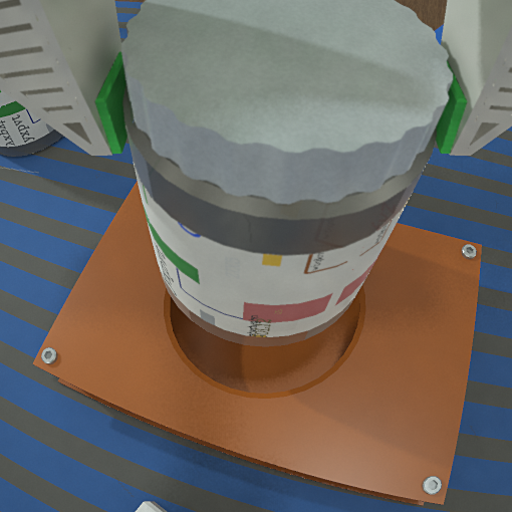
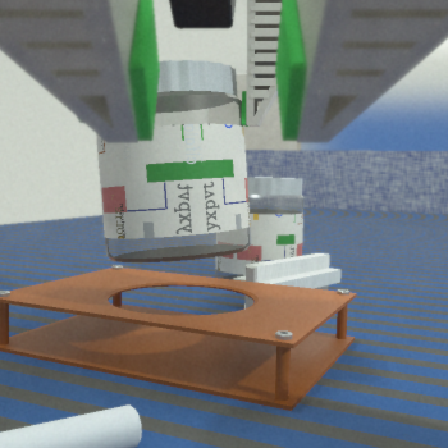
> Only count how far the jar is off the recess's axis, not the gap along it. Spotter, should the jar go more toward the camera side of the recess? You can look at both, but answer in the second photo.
No
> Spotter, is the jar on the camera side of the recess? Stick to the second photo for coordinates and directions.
Yes
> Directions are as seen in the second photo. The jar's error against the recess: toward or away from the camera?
Toward
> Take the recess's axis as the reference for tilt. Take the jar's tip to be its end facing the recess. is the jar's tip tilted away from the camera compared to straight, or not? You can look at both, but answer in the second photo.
no
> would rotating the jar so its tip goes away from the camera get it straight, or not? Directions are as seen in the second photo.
yes
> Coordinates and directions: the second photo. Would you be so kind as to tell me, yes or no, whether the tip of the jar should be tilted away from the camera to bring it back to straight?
Yes
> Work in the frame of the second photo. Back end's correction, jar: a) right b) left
a
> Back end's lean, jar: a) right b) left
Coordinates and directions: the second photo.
b
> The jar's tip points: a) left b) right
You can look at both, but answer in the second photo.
b
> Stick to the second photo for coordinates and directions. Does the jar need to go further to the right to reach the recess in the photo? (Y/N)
Y
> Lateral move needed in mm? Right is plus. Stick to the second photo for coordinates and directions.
1.3 mm
